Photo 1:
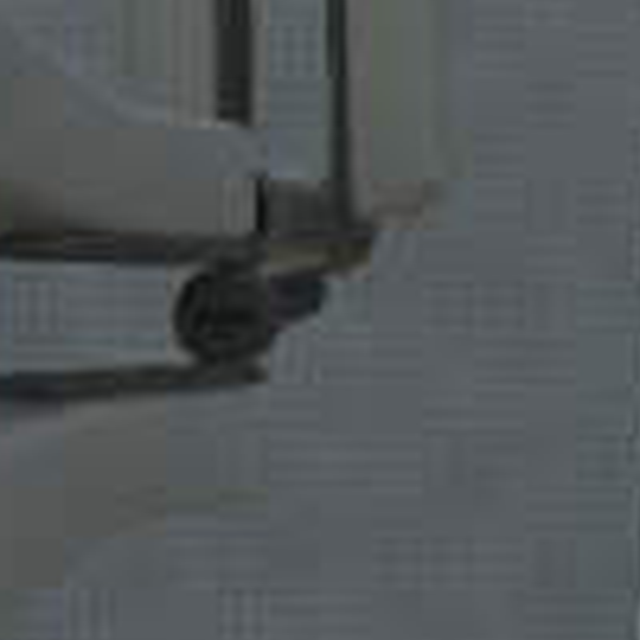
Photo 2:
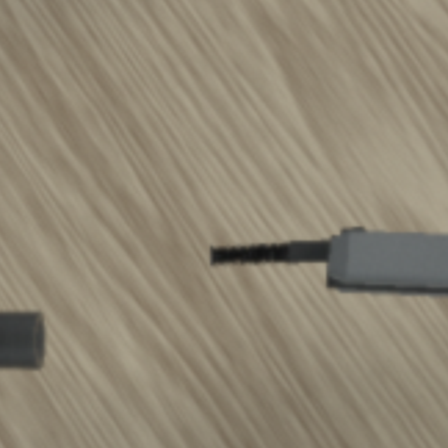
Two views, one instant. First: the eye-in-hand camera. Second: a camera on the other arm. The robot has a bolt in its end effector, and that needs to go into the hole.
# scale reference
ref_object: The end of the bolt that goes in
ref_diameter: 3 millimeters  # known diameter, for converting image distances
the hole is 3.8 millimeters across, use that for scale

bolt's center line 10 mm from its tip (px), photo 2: [288, 252]
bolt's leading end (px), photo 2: [210, 256]
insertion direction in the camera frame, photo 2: [-0.98, 0.00, 0.20]
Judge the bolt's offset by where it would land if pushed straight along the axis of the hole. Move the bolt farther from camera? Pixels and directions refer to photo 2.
No
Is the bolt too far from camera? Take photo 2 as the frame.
Yes
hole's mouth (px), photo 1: [237, 216]
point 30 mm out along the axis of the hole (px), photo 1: [83, 202]
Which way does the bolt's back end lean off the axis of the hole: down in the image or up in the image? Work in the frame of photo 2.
up
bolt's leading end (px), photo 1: [305, 291]
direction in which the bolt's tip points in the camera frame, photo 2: [-0.99, 0.04, 0.12]
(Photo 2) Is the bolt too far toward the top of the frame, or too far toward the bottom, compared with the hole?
Too far toward the top
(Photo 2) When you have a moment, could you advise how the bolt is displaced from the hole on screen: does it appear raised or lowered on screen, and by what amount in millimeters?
Raised, 11 mm
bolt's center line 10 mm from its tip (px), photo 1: [265, 304]
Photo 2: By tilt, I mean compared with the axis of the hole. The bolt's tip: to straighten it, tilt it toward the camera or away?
Away, by 5°.
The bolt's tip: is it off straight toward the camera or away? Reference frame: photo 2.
Toward, by 5°.
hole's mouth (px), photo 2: [40, 340]
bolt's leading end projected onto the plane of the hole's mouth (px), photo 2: [49, 257]
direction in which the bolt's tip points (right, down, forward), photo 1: [0.23, -0.11, 0.97]
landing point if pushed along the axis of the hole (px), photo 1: [394, 293]
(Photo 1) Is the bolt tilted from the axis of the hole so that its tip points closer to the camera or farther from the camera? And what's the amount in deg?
3° farther
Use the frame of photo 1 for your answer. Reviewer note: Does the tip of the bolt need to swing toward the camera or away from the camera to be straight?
The tip needs to swing 3° toward the camera.
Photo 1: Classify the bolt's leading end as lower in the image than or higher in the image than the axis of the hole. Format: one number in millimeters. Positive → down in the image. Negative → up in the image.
5
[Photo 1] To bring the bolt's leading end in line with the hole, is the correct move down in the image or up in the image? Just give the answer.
up
